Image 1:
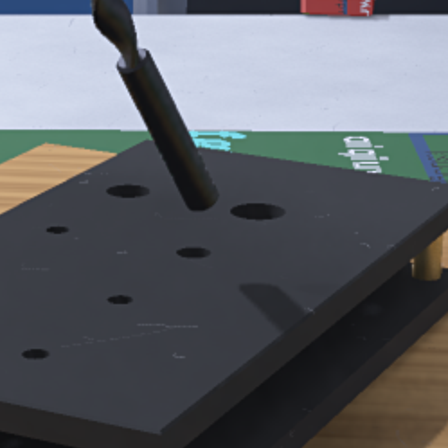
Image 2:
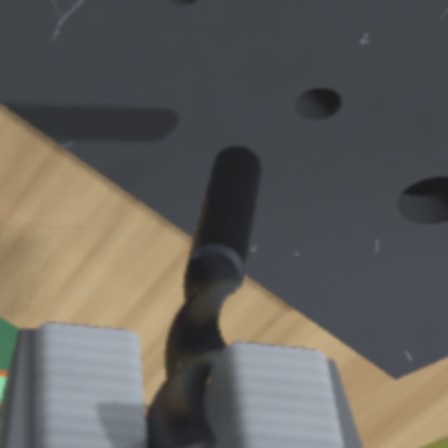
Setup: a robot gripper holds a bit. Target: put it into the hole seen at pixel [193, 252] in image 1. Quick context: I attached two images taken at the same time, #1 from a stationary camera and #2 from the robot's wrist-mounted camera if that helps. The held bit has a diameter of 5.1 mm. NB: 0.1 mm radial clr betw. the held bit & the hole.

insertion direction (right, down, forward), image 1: [-0.02, 0.94, 0.33]
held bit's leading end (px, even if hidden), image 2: (237, 166)
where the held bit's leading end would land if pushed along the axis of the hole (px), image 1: (202, 276)
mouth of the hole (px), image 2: (318, 104)
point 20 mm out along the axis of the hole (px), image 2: (349, 244)
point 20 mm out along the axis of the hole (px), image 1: (195, 126)
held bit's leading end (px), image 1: (203, 201)
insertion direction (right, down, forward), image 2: [0.04, -0.68, 0.74]

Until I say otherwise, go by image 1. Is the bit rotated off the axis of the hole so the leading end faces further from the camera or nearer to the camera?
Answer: further

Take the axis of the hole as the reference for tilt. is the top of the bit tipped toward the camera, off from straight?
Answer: yes
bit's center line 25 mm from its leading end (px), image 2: (217, 261)
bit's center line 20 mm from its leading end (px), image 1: (152, 99)
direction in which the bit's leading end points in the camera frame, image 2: [0.27, -0.23, 0.94]
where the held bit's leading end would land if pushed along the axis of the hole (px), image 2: (225, 89)
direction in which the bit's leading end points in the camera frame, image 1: [0.35, 0.69, 0.64]

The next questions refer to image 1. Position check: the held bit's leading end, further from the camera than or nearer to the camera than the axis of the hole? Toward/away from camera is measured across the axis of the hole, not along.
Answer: nearer

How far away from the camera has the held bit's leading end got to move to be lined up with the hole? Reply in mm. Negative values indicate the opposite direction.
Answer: 11

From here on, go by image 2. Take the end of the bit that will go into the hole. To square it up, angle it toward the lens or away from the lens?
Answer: Toward the lens

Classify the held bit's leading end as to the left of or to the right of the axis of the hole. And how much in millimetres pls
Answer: 10 mm left

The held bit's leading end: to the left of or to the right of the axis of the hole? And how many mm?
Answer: 10 mm left
